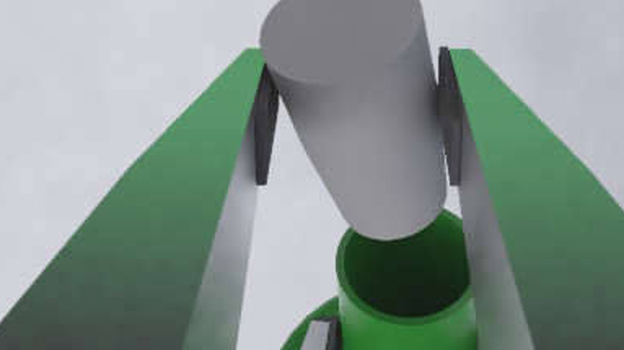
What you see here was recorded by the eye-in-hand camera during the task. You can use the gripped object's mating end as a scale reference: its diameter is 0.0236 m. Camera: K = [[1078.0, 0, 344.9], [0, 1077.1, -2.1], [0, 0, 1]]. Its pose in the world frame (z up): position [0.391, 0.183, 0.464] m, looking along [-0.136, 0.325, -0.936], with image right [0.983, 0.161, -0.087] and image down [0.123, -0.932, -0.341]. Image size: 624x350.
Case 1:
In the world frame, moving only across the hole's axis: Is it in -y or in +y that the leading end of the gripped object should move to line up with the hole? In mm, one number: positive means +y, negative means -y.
-2
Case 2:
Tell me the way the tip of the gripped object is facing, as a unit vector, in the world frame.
[0.22, -0.44, -0.87]
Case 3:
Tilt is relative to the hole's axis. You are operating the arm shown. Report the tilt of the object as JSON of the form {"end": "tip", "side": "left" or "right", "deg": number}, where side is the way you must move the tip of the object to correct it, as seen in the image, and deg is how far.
{"end": "tip", "side": "left", "deg": 9.7}
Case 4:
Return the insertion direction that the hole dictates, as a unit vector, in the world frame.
[0.06, -0.48, -0.88]
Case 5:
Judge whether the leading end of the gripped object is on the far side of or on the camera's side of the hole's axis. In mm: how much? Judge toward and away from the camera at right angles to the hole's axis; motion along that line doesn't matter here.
2 mm to the far side
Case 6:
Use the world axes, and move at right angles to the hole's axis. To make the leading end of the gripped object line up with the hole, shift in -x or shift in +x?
+x
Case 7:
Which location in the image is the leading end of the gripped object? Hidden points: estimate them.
[393, 194]
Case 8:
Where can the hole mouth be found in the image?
[409, 260]
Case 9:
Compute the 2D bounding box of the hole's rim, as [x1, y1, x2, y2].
[344, 207, 475, 317]
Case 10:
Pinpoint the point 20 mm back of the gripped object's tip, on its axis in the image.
[369, 117]
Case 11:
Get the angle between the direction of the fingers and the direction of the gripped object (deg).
69.5
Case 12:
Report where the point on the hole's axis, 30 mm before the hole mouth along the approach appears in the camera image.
[406, 151]
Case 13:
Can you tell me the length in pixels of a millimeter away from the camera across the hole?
4.6
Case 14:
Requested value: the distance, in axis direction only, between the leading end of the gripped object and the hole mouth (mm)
16
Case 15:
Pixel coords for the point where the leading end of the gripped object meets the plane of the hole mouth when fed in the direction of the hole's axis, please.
[395, 249]
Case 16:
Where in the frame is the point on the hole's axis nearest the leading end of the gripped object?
[407, 205]
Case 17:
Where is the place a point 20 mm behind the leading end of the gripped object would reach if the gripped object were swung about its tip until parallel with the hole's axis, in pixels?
[390, 116]
